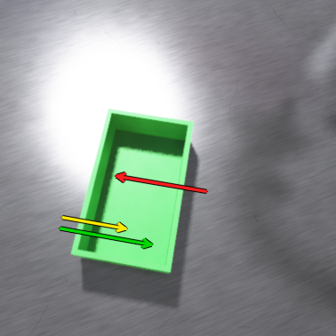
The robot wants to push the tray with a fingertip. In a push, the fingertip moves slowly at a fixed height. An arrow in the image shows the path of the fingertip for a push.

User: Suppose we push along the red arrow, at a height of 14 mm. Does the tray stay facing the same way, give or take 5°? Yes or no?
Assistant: No

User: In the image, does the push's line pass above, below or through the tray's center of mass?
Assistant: Above it

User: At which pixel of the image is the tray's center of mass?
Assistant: (137, 190)

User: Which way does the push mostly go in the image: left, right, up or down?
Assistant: left
